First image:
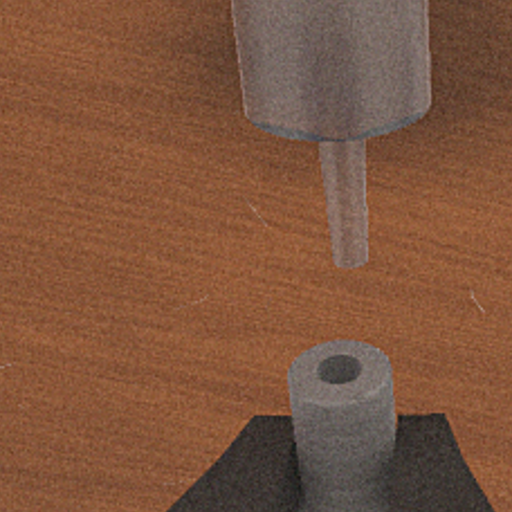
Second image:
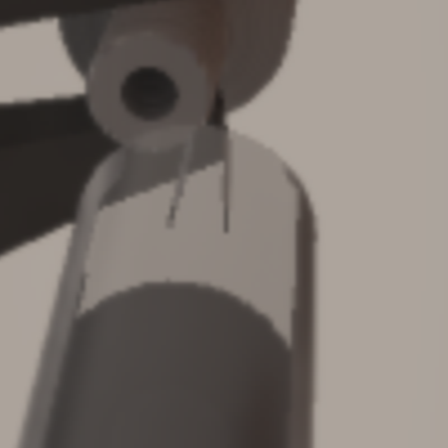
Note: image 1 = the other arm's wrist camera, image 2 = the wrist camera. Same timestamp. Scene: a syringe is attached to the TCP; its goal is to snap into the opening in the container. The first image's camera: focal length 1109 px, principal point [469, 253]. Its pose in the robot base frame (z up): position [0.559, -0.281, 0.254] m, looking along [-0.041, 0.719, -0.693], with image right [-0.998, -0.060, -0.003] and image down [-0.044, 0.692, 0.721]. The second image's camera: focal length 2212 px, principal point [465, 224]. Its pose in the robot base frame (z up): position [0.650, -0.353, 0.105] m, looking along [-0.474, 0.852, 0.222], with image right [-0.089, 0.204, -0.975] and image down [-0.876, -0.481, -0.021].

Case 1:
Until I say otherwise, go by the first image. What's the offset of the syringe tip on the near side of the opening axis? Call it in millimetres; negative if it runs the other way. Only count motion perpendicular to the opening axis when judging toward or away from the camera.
-5.9

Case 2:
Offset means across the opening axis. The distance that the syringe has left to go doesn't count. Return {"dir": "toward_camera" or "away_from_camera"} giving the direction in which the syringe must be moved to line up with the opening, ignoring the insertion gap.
{"dir": "toward_camera"}

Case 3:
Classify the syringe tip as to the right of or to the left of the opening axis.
Right

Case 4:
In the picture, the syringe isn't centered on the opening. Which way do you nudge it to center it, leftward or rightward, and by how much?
Leftward, 2.4 mm

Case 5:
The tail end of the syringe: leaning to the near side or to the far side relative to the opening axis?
Far side

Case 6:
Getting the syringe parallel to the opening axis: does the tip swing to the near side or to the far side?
Far side

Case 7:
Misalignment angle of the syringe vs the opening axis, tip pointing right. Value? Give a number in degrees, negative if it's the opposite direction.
-1
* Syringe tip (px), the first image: [350, 259]
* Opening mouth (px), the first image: [339, 369]
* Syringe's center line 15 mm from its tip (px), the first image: [341, 135]
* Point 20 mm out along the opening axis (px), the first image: [323, 214]
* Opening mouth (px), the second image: [149, 93]
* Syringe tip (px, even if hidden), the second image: [208, 147]
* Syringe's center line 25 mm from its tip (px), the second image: [192, 270]
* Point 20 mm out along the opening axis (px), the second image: [121, 179]
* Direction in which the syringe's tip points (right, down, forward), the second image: [-0.06, -0.41, 0.91]
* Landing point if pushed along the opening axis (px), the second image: [219, 103]
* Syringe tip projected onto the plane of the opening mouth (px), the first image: [357, 335]

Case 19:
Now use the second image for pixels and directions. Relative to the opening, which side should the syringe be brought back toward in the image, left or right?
Left
